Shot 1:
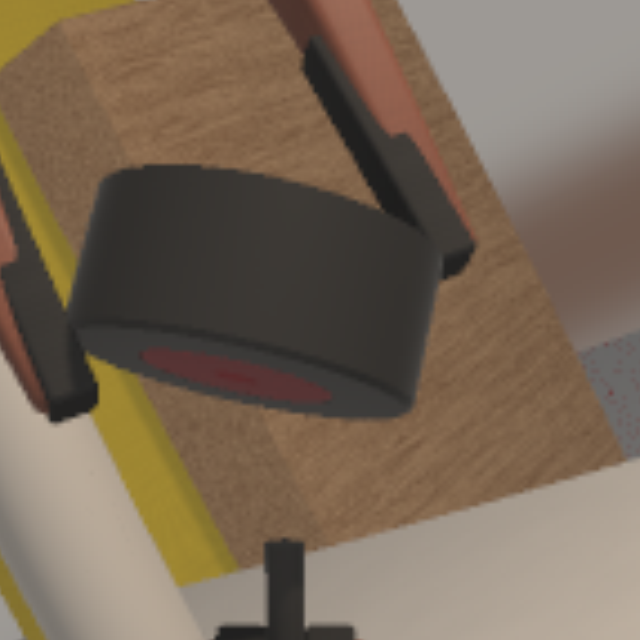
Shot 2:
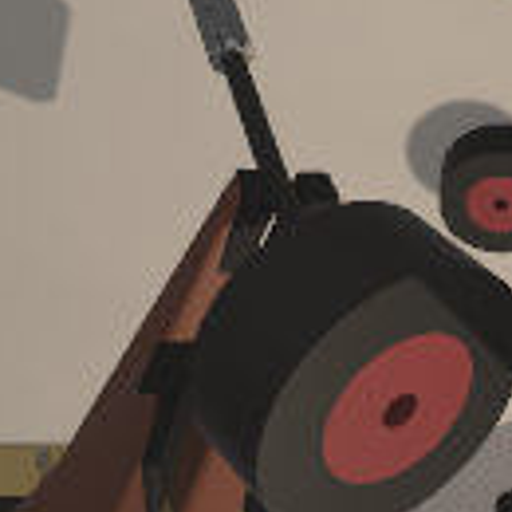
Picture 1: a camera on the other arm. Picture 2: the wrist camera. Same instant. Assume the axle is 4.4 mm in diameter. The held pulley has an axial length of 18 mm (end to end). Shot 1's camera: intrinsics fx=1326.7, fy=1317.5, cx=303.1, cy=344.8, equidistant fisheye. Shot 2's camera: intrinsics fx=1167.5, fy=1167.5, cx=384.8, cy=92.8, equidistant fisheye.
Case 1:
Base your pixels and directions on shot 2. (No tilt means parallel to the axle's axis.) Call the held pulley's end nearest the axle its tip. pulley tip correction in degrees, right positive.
19

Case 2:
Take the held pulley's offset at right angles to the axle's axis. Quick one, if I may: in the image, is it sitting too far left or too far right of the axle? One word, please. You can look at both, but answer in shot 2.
left

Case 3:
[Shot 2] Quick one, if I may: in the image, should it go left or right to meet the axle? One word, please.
right

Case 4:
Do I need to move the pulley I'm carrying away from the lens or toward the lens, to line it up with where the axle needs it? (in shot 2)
I need to move it away from the lens.

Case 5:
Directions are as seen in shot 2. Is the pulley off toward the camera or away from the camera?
toward the camera

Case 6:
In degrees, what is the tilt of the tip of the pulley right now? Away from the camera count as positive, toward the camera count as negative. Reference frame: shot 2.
+8°
